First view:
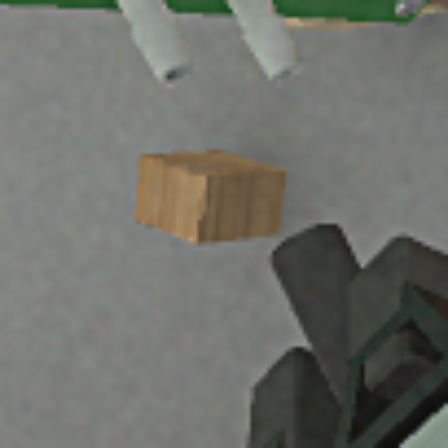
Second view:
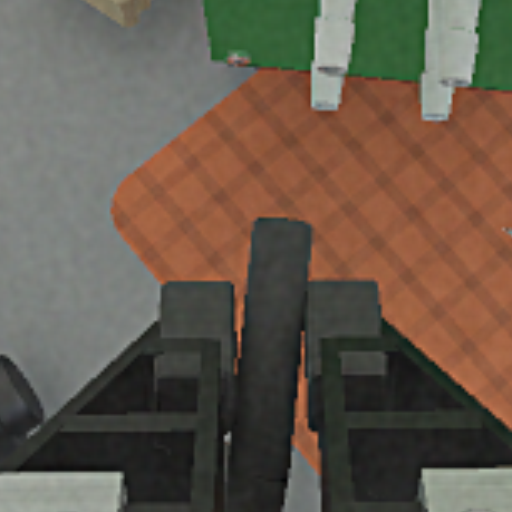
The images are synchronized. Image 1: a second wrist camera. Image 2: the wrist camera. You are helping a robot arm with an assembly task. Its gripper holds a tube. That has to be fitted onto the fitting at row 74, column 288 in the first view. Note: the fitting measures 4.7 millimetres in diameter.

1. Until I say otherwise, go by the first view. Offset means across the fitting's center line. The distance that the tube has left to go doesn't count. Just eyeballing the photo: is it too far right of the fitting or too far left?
It's too far left.

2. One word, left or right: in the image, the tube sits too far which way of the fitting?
left

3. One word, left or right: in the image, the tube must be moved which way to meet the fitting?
right

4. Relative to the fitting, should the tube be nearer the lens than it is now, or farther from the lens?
Farther

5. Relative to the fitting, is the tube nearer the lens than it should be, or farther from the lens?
Nearer

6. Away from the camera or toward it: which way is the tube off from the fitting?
toward
